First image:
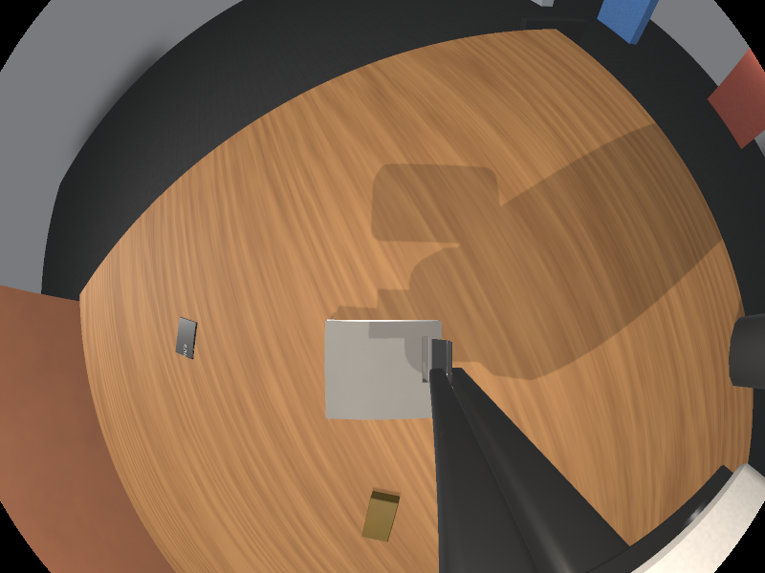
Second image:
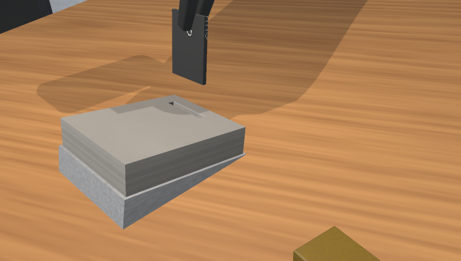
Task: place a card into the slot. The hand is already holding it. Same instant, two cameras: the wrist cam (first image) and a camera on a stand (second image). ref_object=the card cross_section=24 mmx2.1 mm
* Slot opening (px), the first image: (425, 360)
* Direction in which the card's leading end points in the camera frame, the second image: [-0.06, 0.91, 0.41]
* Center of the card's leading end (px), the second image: (188, 78)
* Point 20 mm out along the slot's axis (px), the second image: (187, 71)
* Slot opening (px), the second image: (185, 109)
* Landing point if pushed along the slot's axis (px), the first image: (427, 360)
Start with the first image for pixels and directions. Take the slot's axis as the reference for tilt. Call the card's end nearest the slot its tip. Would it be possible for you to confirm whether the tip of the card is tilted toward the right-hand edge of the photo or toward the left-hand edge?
It is tilted toward the right-hand edge.
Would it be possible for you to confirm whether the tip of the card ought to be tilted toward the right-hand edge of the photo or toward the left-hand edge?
It ought to be tilted toward the left-hand edge.
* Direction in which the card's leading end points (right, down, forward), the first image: [0.00, 0.17, 0.99]
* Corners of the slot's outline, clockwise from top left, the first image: (422, 337), (428, 337), (428, 382), (422, 382)
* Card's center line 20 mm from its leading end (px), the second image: (189, 38)
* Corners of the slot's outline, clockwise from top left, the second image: (168, 102), (173, 101), (204, 116), (199, 117)
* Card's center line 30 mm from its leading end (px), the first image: (448, 371)
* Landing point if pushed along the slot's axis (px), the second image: (187, 108)
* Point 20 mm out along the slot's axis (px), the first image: (433, 364)
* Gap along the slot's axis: 16.1 mm
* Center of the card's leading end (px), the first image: (433, 363)
